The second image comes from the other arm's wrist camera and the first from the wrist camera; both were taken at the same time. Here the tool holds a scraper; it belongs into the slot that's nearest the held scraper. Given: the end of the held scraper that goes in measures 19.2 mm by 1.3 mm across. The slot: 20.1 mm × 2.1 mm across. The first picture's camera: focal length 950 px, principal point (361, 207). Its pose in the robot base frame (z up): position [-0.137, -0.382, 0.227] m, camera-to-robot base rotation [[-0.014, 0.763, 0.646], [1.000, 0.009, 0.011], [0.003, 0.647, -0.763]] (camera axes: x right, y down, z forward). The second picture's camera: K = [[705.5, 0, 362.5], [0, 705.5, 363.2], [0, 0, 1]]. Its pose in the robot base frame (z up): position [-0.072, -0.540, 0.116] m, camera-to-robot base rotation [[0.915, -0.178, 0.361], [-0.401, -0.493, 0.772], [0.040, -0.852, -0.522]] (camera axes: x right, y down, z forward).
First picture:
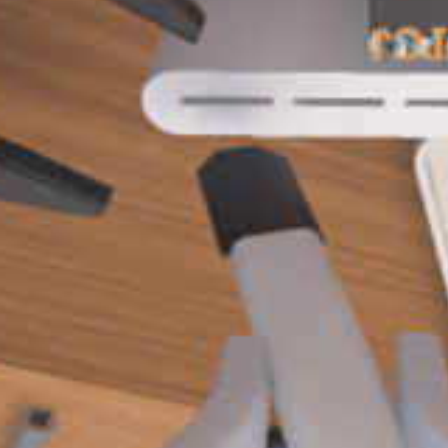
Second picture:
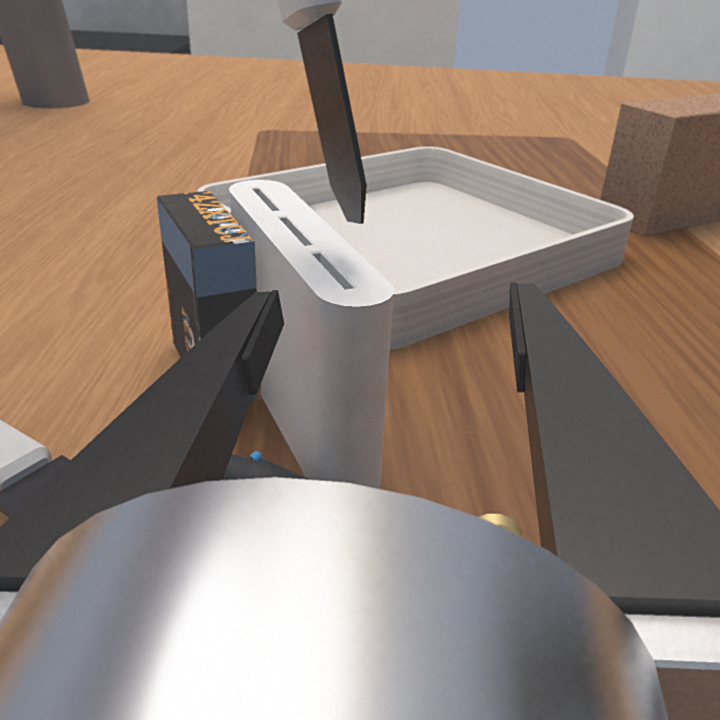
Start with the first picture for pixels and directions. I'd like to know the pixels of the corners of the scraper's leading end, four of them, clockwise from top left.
(215, 149), (255, 144), (255, 147), (215, 152)

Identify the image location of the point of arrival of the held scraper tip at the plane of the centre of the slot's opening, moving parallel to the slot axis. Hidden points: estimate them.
(239, 124)

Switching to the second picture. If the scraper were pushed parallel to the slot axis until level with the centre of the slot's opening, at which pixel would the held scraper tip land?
(353, 261)

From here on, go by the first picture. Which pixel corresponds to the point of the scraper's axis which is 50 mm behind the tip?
(285, 280)

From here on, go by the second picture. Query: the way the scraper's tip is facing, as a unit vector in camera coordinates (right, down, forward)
[0.20, 0.92, 0.33]

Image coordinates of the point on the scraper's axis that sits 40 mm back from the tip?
(313, 21)

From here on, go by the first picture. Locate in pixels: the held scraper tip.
(235, 148)

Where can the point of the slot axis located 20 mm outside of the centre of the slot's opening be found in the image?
(216, 157)

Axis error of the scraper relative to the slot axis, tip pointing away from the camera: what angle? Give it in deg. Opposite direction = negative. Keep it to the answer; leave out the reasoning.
12

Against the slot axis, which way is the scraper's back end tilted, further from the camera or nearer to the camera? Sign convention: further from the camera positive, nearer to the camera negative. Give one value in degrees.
-12

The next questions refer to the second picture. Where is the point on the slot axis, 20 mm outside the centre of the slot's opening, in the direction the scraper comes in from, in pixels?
(334, 177)

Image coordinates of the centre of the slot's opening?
(332, 268)

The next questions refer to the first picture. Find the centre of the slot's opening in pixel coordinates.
(226, 101)

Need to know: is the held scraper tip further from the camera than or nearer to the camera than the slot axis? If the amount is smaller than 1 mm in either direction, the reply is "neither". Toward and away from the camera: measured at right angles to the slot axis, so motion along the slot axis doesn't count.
further

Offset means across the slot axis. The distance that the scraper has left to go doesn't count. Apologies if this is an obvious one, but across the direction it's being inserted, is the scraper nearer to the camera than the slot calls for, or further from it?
further

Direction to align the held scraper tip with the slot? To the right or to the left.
left

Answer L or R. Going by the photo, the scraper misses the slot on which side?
R

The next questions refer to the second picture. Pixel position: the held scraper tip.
(355, 222)

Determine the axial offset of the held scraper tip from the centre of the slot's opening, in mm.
9.0 mm

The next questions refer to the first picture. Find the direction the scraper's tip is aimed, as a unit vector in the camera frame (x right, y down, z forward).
[-0.28, -0.51, 0.81]
